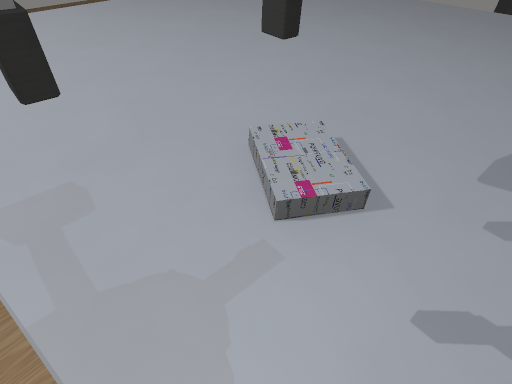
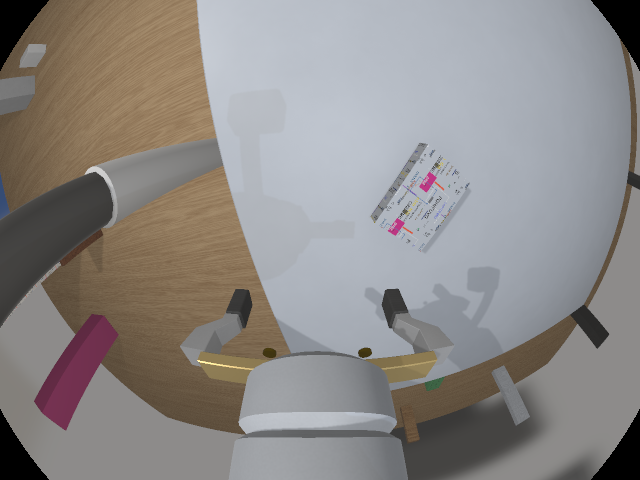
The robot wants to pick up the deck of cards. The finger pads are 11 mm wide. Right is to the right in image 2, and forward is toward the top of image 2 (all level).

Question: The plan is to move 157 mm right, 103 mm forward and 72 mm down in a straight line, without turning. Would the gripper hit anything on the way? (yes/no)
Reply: no
